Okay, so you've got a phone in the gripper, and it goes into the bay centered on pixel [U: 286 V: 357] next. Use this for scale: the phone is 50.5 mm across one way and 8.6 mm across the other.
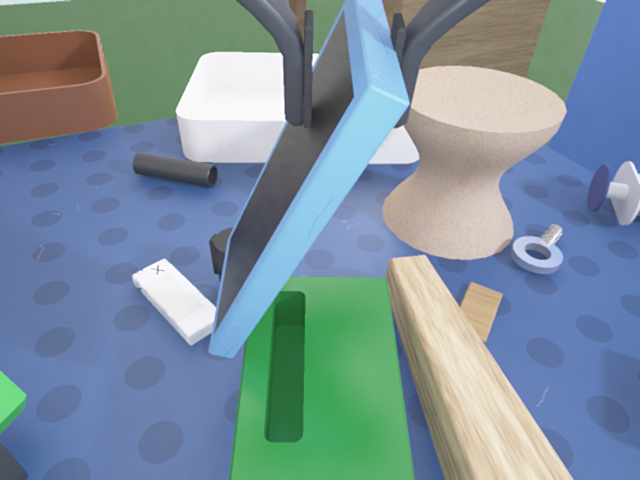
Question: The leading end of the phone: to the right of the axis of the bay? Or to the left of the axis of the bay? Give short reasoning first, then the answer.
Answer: Tip at (230, 292), bay at (286, 357)
Gap along the axis ≈ 1.9 mm
Pushed straight in, it lands at (231, 295)
Its miss has a component of 47.6 px left
Scale that way ≈ 2.95 px/mm
Offset = 47.6 / 2.95 = 16.1 mm
Answer: Left

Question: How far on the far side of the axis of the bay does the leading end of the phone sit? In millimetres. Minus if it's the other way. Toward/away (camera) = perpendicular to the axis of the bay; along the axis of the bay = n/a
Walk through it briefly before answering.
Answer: Tip at (230, 292), bay at (286, 357)
Gap along the axis ≈ 1.9 mm
Pushed straight in, it lands at (231, 295)
Its miss has a component of 69.2 px to the far side
Scale that way ≈ 2.49 px/mm
Offset = 69.2 / 2.49 = 27.8 mm
Answer: +27.8

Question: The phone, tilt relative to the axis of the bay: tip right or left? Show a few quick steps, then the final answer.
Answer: Tip at (230, 292)
50 mm back along its center line: (284, 197)
If it were straight, that would be at (210, 185)
The difference has a component of 71.8 px right
At about 3.59 px/mm, that's 71.8 / 3.59 = 20.0 mm
Its rear end leans asin(20.0 / 50) = 24° that way, so its tip points left
Answer: Left

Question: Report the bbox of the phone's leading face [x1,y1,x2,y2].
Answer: [209, 238, 247, 357]

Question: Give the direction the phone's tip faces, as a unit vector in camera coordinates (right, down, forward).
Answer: [-0.44, 0.62, 0.66]

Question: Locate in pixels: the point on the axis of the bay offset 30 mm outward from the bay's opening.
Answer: (284, 304)

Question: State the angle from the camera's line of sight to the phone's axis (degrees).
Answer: 38°

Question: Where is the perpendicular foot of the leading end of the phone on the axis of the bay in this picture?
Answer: (286, 354)

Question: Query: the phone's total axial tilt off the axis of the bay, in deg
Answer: 24°
